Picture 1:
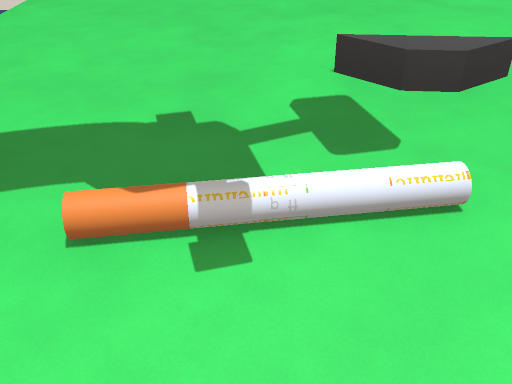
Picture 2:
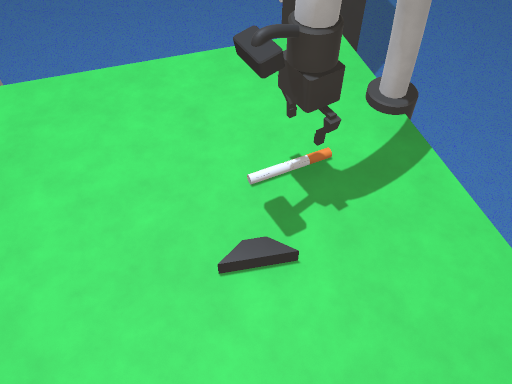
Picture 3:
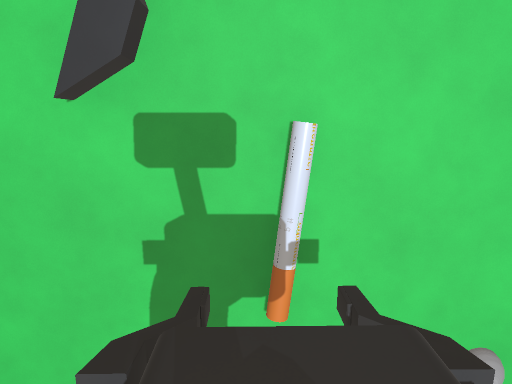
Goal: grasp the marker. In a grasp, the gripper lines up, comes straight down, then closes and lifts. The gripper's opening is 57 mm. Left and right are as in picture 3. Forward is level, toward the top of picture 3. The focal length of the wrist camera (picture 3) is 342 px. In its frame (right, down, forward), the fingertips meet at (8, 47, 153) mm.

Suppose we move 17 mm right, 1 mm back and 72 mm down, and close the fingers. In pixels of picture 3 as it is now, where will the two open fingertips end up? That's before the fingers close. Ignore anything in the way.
(248, 242) and (335, 242)

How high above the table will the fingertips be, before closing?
22 mm

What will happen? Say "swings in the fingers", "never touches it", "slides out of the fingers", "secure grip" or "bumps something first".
never touches it

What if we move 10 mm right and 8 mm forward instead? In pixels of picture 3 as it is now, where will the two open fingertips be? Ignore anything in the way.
(232, 282) and (361, 281)

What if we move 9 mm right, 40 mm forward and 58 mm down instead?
(234, 185) and (331, 185)

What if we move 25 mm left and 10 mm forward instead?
(152, 277) and (281, 276)

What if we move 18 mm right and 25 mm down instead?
(251, 273) and (360, 272)

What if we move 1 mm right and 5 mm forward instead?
(212, 288) and (340, 287)

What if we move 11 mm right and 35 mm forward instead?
(232, 222) and (365, 222)
